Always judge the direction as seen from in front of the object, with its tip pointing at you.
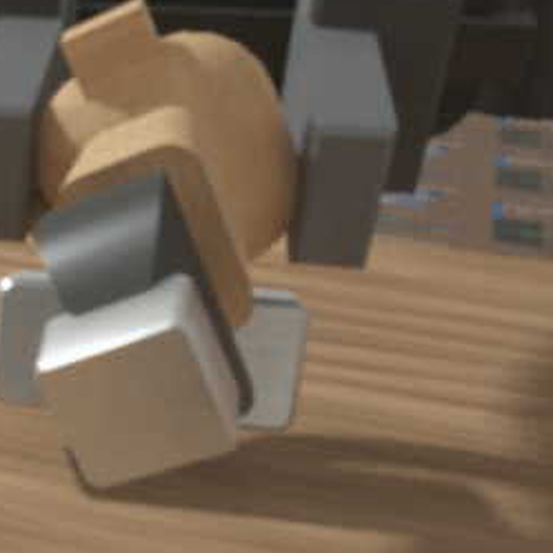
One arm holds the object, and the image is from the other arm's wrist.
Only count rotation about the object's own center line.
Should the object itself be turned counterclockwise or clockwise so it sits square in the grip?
Clockwise
